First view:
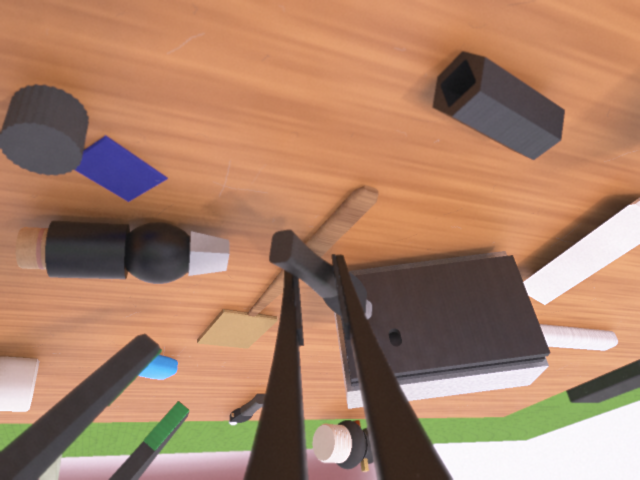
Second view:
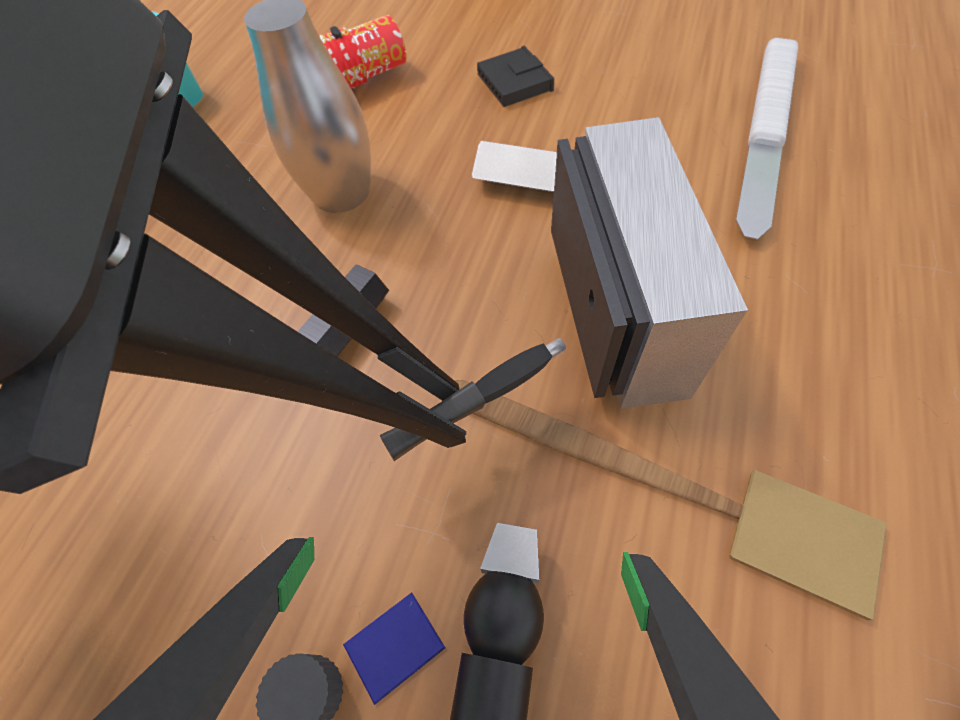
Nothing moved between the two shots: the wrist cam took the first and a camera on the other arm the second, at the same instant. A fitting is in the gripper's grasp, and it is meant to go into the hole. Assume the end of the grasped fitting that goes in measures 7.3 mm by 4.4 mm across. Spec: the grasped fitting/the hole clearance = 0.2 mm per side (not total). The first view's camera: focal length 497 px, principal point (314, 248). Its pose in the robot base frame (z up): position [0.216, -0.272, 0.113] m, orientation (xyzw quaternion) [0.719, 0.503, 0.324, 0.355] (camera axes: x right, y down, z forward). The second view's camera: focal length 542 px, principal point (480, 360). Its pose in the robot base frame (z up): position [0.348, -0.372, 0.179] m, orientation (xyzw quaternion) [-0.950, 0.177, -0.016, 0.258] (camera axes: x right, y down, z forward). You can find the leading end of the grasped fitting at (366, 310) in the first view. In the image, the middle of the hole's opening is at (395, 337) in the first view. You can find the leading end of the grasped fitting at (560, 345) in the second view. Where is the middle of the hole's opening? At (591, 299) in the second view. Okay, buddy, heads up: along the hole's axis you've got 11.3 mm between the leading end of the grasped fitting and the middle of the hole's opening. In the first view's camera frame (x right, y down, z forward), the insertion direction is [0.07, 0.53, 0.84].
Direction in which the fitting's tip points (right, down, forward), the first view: [0.48, 0.40, 0.78]
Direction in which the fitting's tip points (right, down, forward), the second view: [0.84, -0.48, 0.25]
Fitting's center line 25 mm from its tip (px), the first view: (338, 289)

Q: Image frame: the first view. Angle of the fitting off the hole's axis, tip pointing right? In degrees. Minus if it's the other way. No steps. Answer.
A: +24

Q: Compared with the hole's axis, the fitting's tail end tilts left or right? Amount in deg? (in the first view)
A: 24° left
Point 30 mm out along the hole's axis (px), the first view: (401, 304)

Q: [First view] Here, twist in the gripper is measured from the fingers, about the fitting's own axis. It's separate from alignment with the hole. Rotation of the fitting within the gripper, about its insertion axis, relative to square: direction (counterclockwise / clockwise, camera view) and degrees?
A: clockwise, 14°

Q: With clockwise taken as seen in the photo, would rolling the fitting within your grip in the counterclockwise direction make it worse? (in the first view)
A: No

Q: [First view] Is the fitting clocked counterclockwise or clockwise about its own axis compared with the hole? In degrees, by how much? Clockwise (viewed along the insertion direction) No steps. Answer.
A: 14° clockwise

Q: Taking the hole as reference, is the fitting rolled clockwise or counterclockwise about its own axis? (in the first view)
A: Clockwise
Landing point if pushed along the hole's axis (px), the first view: (366, 322)
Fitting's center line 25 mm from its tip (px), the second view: (495, 384)

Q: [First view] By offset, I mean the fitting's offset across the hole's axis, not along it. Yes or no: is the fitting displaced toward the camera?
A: No

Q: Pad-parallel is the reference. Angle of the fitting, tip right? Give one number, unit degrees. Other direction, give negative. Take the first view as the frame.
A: +26
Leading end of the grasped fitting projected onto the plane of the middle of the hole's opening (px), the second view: (595, 340)
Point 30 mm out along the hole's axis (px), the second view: (497, 312)

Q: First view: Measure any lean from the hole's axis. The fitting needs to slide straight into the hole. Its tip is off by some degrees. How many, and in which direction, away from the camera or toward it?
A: 10 degrees, away from the camera.

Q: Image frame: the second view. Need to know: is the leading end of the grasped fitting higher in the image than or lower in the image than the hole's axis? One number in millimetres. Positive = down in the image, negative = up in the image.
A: +13.1
